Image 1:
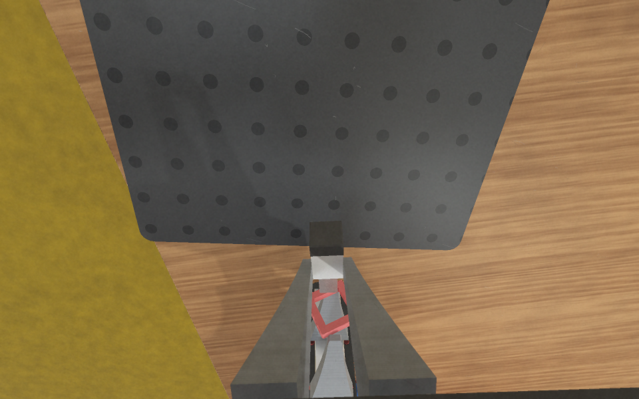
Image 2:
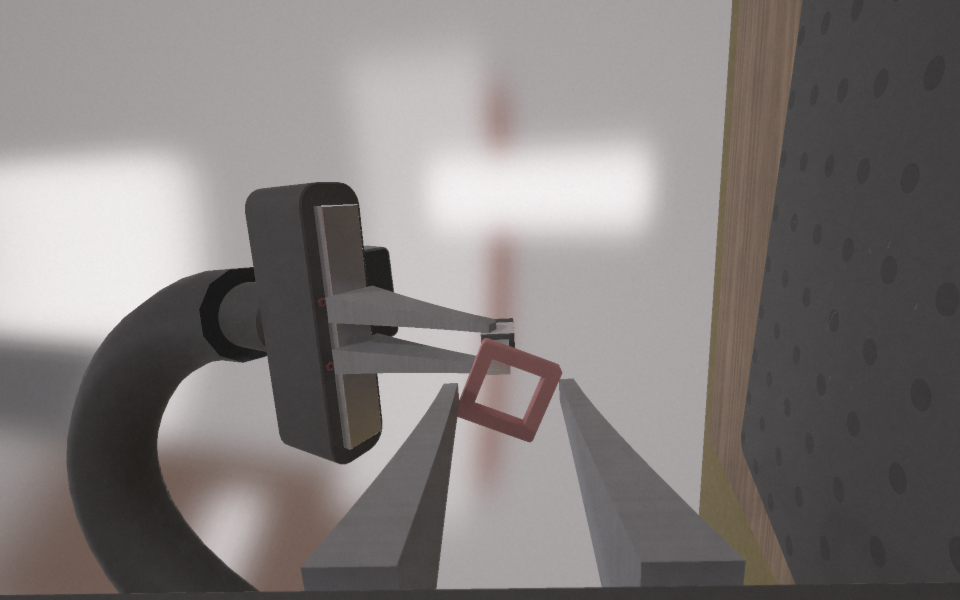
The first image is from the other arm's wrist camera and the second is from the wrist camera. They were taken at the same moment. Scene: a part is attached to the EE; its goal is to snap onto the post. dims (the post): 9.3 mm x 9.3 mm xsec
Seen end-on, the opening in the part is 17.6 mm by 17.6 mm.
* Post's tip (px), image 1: (328,284)
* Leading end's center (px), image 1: (332,305)
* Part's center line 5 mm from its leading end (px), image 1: (332,309)
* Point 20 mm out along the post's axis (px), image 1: (329,303)
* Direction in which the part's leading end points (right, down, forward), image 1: [-0.05, -0.72, -0.70]
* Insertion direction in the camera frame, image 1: [-0.05, -0.73, -0.68]
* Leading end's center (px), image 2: (507,386)
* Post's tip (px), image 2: (498,363)
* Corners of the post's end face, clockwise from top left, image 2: (485,352), (509,351), (510,374), (486,375)
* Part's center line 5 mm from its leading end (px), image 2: (508,393)
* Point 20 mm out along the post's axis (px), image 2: (498,383)
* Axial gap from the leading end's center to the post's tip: 28 mm
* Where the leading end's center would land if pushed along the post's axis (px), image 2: (506,358)
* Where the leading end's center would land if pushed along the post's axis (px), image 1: (331,279)

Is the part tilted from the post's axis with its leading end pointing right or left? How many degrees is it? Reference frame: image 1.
0°

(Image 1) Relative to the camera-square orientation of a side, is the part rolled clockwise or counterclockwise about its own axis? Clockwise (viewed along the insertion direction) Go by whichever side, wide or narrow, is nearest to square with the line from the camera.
Clockwise

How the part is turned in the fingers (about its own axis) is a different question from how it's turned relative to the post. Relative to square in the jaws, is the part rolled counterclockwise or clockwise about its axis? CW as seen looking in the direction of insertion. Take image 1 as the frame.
Clockwise

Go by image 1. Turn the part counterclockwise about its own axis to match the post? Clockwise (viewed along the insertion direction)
Yes

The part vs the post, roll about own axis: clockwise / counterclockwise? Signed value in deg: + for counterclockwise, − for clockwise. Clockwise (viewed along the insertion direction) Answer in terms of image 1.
-24

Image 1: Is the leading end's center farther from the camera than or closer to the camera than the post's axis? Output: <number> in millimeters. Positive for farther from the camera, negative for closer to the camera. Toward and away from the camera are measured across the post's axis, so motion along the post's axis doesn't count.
3

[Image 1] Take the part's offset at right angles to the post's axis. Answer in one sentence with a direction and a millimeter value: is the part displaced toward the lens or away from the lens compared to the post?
It is displaced 3 mm away from the lens.
